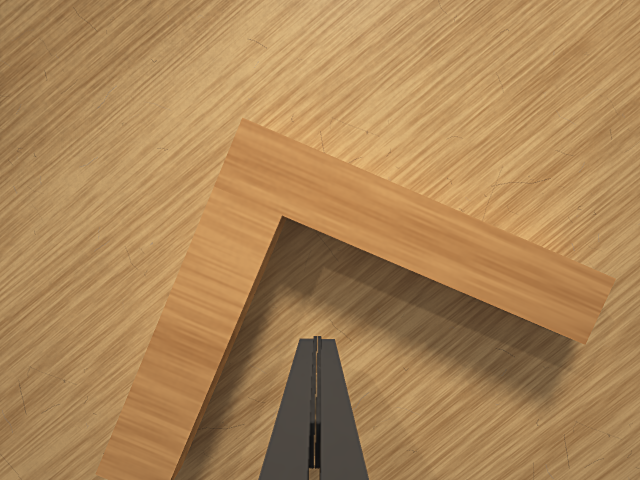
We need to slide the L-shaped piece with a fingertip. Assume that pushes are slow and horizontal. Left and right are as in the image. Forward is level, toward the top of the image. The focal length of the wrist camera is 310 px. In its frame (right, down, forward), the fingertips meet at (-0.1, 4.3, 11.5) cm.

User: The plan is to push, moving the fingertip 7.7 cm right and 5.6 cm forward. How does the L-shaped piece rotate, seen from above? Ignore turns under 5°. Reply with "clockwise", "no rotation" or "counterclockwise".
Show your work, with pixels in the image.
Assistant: The push goes from (316, 355) to (529, 203).
In the image, it goes mostly right.
The center of mass is at (314, 279).
The push's line passes below the center of mass.
Pushing right, below the center of mass, turns it counterclockwise.
Answer: counterclockwise

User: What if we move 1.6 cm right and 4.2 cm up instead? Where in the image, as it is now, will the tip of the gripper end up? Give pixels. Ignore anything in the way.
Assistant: (381, 427)

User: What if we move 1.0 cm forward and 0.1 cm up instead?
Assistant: (316, 329)
